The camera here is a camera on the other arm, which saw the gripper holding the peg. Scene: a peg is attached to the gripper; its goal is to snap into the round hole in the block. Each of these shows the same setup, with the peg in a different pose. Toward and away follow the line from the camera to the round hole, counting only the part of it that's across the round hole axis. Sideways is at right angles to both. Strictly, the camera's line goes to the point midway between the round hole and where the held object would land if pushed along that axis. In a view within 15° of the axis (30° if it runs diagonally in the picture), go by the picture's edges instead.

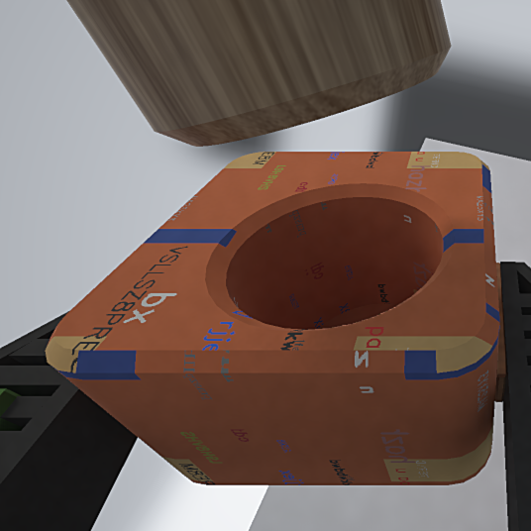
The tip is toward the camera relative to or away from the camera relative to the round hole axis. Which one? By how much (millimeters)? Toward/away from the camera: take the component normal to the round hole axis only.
toward, 4.2 mm
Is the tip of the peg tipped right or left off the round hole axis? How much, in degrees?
right, 9.2 deg
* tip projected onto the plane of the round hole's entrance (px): (359, 252)
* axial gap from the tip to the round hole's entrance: 21.0 mm

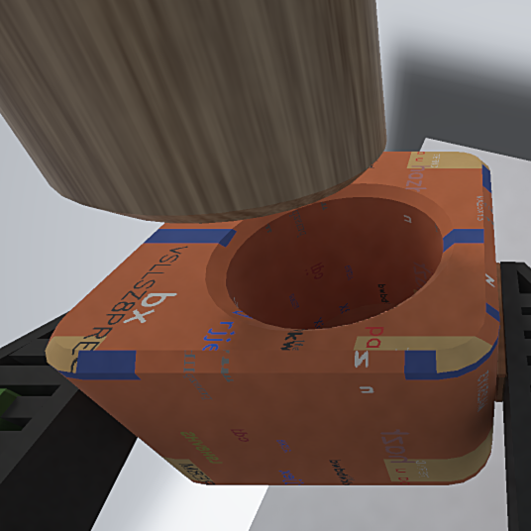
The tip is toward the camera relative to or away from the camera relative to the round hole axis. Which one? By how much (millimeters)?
toward, 4.1 mm
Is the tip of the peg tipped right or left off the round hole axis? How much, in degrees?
left, 4.3 deg
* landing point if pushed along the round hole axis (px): (292, 270)
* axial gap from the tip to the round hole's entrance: 16.3 mm

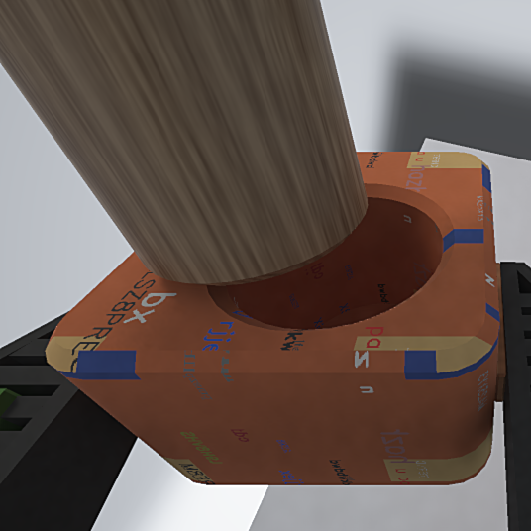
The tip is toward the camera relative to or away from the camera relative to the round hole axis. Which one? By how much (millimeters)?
away, 6.3 mm
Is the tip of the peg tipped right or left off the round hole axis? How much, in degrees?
right, 0.7 deg
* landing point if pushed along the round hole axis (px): (271, 234)
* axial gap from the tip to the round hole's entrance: 1.1 mm

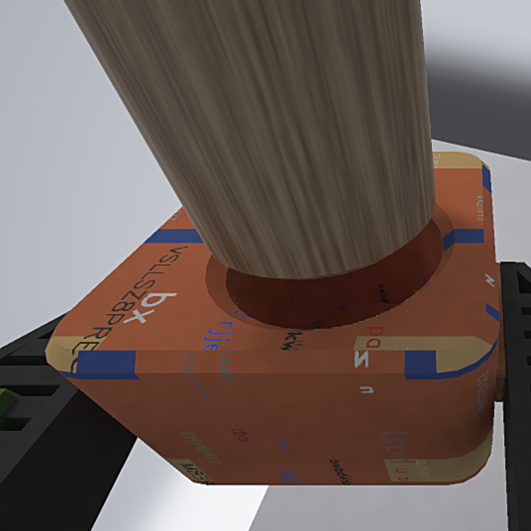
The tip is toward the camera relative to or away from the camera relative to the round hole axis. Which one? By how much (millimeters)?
0.0 mm
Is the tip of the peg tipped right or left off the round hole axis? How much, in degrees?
right, 0.2 deg
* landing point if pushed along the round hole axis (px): (337, 240)
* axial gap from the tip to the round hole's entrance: 4.2 mm

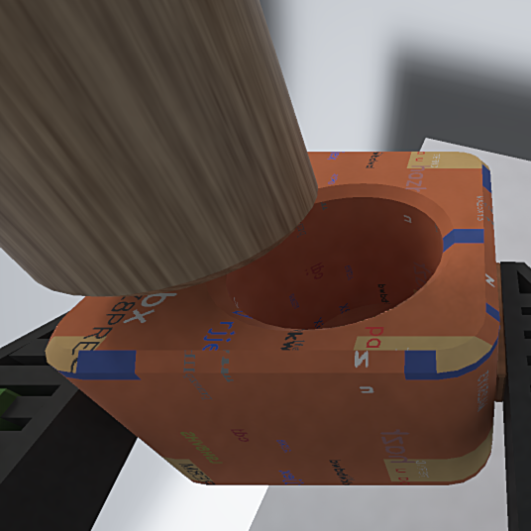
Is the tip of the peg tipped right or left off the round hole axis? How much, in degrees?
right, 0.9 deg
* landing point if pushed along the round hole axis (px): (222, 265)
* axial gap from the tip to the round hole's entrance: 7.3 mm

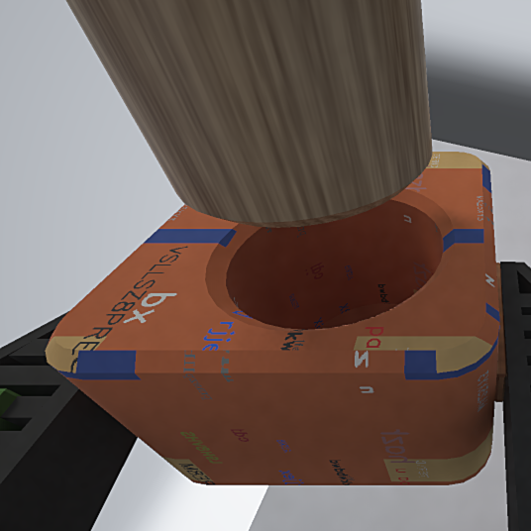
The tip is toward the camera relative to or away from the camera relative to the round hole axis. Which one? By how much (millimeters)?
0.0 mm
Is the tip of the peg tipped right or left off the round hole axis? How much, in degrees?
0.0 deg
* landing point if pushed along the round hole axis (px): (337, 240)
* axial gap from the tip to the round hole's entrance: 11.5 mm

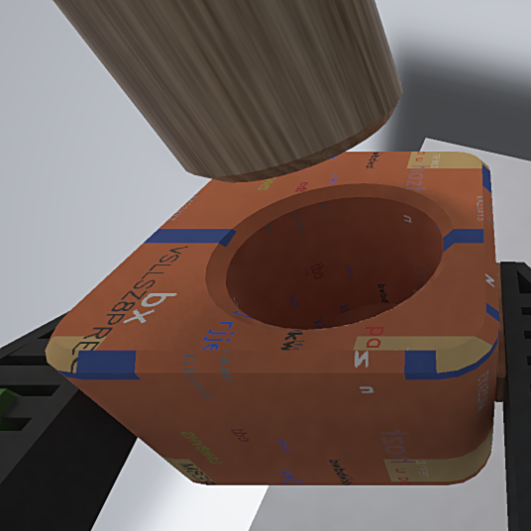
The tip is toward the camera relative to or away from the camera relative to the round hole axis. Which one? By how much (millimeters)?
away, 8.2 mm
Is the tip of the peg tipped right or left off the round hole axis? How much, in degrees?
right, 11.1 deg
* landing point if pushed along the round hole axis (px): (327, 213)
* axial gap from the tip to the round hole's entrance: 13.6 mm

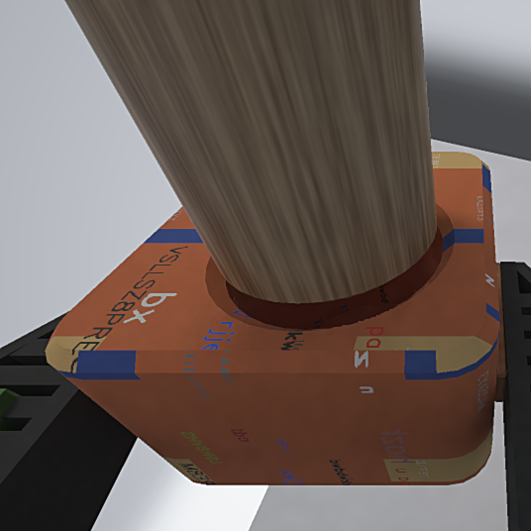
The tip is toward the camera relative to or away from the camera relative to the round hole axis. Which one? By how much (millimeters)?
away, 0.1 mm
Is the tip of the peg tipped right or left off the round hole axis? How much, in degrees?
0.0 deg
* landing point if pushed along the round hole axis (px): (336, 240)
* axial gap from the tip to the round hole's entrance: 0.2 mm
